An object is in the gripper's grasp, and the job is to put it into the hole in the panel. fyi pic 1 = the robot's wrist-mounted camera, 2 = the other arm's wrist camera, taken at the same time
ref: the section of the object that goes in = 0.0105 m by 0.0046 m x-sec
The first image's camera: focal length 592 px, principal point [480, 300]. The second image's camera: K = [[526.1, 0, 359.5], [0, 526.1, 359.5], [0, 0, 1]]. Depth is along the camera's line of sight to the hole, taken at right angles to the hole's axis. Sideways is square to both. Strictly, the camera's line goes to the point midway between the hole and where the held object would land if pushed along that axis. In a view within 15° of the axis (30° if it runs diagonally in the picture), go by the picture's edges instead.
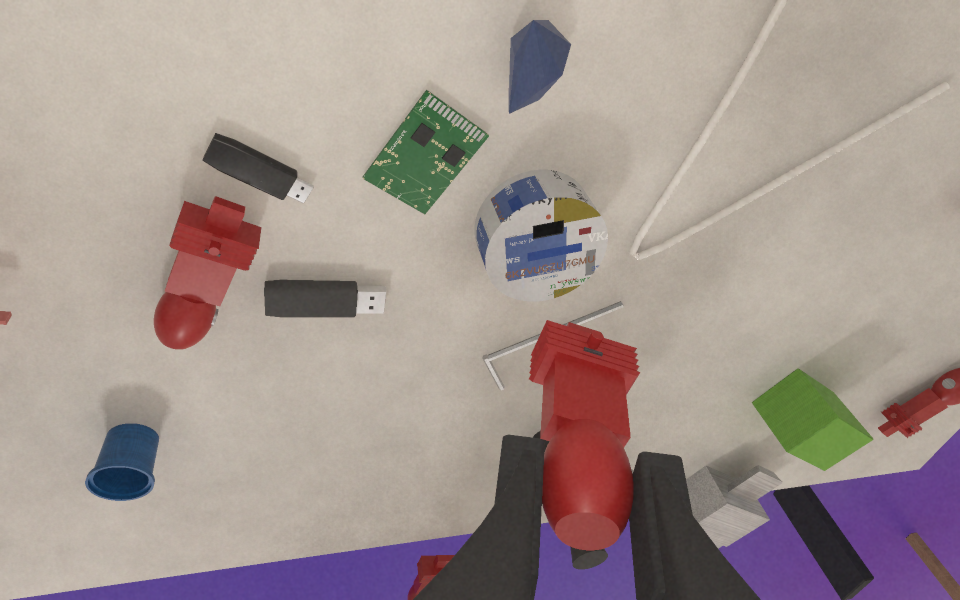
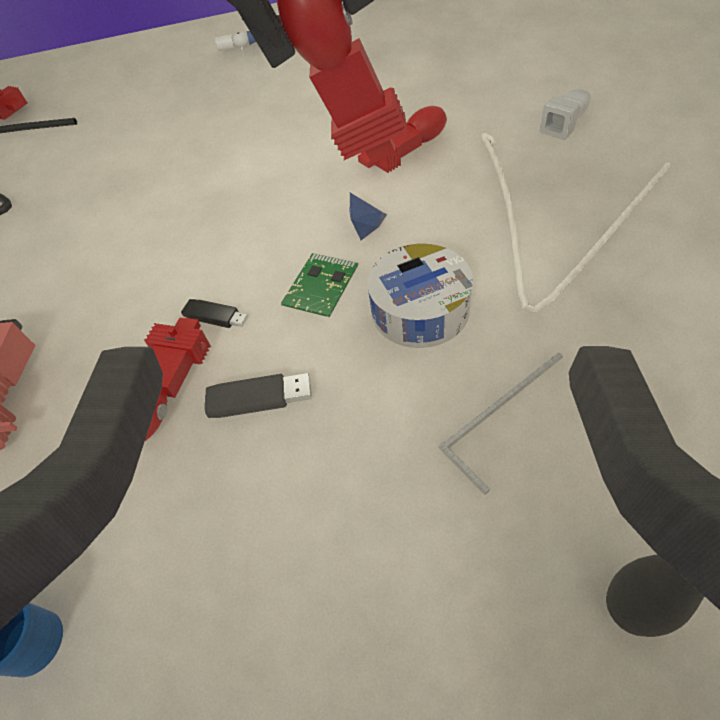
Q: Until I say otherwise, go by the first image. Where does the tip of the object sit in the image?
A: [582, 332]
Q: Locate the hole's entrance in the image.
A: [548, 229]
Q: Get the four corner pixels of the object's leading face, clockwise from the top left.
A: [569, 322], [601, 332], [595, 342], [563, 332]
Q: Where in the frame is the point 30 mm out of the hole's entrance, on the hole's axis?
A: [573, 278]
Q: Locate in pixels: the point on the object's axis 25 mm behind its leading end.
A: [583, 390]
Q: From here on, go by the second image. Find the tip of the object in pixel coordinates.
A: [383, 155]
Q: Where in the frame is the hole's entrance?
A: [410, 264]
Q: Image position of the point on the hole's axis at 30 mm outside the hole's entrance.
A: [408, 215]
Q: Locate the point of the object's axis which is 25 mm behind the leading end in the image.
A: [355, 100]
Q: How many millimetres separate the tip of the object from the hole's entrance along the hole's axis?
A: 60 mm
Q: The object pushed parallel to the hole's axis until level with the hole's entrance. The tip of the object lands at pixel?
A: [392, 264]
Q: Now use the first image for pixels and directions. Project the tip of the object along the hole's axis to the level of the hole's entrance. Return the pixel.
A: [528, 222]
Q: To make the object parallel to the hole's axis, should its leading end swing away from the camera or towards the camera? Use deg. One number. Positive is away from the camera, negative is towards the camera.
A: -14
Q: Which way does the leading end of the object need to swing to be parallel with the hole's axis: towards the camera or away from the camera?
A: Towards
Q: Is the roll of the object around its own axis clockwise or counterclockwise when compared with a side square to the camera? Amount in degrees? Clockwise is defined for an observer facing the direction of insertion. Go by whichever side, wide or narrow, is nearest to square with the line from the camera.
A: 23° clockwise
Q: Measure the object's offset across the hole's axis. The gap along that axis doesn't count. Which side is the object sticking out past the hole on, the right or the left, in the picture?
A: left
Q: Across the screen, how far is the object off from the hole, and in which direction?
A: 5 mm to the left
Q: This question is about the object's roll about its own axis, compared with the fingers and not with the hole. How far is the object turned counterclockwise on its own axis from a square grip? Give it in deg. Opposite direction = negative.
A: -14
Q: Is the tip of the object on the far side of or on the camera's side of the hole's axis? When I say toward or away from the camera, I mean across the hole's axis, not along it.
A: Camera's side
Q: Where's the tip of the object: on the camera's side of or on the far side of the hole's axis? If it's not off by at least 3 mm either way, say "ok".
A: Camera's side
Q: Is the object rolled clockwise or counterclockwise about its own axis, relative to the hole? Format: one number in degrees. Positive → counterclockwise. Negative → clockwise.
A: -21
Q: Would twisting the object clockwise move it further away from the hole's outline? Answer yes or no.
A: Yes
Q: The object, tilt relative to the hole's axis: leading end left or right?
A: Right
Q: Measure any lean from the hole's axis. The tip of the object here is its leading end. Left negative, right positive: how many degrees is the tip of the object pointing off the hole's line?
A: 14°
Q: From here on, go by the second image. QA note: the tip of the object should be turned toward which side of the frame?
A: Left
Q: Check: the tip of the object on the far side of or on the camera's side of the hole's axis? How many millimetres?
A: 2 mm to the far side
